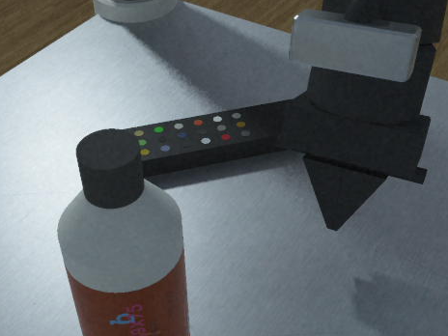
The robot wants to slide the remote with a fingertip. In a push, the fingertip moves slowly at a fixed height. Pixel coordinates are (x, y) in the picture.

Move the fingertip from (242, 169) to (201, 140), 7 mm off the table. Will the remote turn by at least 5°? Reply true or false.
true
